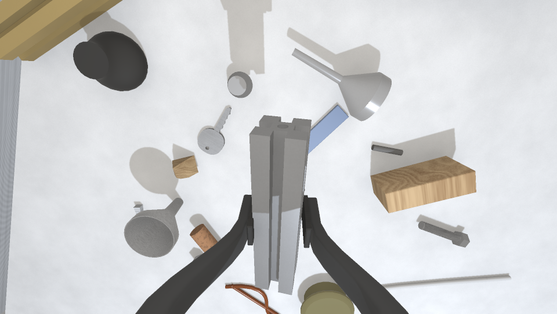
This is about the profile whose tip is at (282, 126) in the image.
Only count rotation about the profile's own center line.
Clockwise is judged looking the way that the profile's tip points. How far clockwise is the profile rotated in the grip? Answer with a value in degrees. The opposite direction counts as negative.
-10

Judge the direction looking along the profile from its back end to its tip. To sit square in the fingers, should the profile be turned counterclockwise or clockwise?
Clockwise

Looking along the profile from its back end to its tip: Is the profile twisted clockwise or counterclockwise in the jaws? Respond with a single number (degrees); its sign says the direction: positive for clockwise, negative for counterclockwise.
-10

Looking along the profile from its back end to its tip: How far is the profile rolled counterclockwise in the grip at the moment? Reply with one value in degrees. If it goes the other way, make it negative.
10

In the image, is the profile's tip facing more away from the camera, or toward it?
Toward
